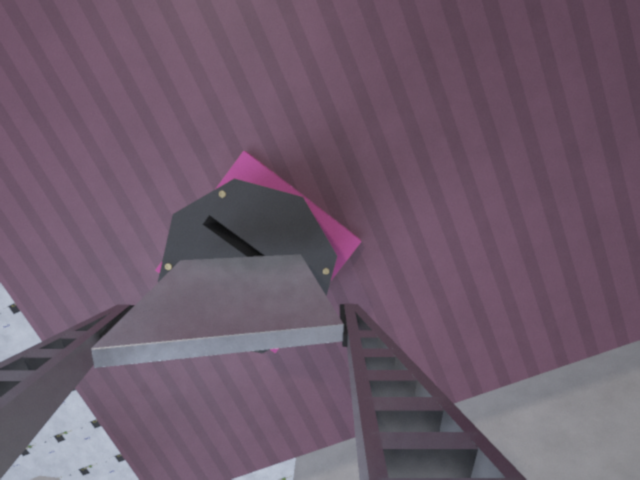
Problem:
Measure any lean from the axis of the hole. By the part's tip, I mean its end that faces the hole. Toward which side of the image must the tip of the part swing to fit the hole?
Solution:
Right

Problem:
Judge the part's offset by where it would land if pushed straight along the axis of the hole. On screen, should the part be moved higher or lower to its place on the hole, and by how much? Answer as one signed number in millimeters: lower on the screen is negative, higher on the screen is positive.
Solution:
+2.8 mm

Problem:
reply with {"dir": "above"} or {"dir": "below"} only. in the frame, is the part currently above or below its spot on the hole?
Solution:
{"dir": "below"}

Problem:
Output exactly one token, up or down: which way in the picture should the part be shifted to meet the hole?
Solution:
up

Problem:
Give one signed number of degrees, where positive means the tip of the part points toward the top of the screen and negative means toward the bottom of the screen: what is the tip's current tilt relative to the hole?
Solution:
4

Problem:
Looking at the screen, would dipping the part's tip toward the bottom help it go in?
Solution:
Yes

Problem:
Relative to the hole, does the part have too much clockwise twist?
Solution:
No.

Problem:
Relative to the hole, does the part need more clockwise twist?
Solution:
Yes.

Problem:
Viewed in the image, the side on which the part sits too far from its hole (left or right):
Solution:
Left

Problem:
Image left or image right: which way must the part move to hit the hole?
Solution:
Image right
